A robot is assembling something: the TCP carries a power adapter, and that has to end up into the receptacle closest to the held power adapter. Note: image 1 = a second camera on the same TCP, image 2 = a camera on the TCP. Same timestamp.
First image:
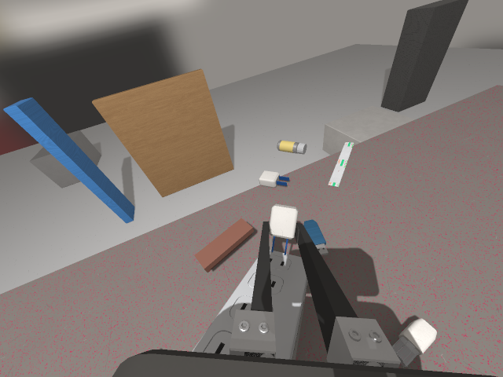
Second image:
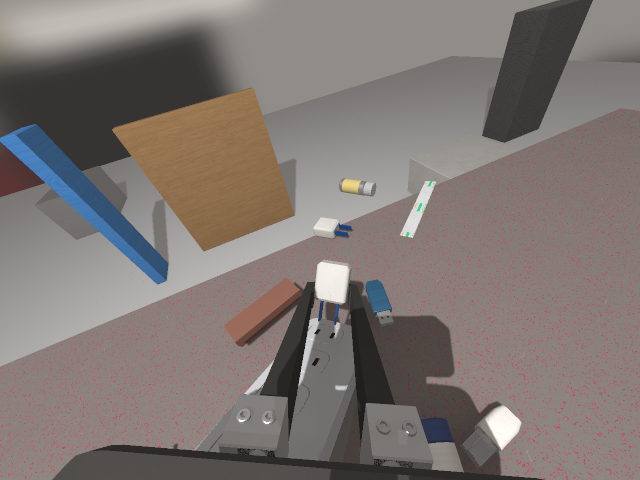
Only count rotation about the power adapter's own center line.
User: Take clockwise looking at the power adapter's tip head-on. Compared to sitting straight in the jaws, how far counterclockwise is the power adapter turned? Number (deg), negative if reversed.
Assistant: +10.6
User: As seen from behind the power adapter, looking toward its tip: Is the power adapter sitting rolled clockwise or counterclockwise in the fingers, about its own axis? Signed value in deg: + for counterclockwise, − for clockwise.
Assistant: -10.6
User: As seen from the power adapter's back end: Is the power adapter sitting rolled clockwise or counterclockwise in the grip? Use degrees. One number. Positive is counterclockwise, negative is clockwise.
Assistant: -10.6
